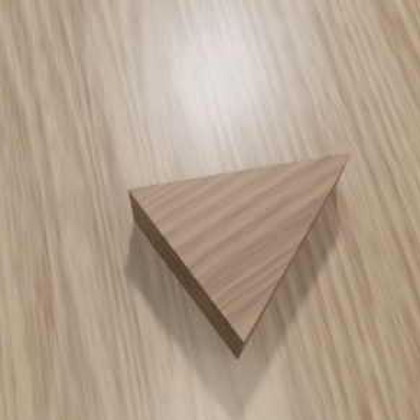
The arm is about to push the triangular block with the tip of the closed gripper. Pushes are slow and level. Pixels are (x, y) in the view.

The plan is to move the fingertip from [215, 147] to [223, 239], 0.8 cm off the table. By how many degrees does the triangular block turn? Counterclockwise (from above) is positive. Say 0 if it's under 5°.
21
